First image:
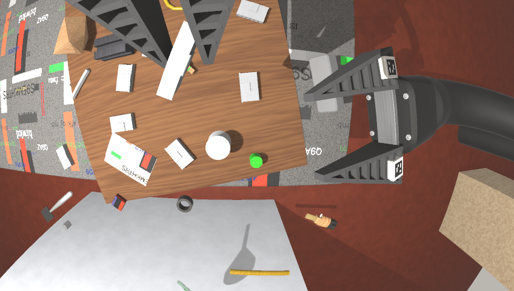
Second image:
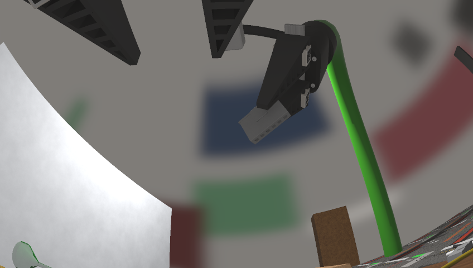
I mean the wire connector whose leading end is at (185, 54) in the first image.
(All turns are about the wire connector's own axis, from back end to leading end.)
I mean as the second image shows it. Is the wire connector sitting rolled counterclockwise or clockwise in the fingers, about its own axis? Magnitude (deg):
28° counterclockwise
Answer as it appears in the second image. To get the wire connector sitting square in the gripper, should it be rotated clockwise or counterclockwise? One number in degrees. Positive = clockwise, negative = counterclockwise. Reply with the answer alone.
+28
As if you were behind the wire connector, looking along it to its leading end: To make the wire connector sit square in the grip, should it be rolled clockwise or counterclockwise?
Counterclockwise
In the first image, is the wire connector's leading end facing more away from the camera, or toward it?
Away
